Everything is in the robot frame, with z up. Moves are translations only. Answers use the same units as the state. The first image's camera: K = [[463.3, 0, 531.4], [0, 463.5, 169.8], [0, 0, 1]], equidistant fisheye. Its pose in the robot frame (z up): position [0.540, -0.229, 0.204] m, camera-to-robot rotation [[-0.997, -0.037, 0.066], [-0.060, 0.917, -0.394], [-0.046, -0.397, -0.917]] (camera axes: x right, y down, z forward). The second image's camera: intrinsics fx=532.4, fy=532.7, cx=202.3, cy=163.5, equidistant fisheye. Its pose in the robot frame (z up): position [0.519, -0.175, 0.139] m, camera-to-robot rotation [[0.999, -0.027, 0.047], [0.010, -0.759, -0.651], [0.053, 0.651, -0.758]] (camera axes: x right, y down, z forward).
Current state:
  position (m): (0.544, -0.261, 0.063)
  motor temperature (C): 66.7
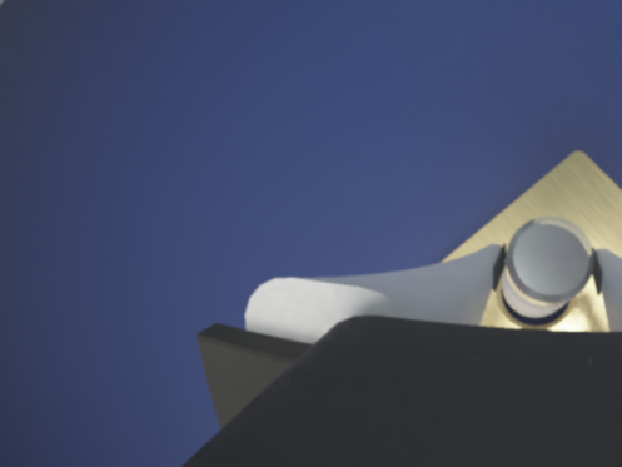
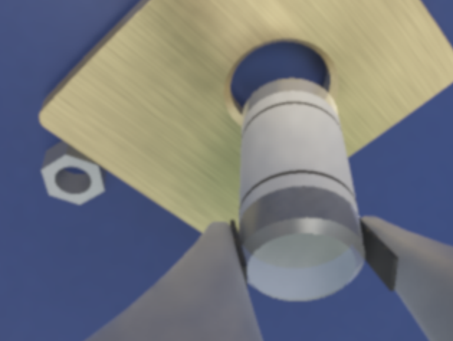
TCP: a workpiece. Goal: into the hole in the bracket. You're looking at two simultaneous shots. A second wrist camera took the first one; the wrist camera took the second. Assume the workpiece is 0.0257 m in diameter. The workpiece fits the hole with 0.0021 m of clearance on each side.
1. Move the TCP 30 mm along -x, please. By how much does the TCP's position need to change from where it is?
(-0.030, 0.000, 0.000)
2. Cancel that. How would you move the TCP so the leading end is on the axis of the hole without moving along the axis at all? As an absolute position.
(0.544, -0.261, 0.063)
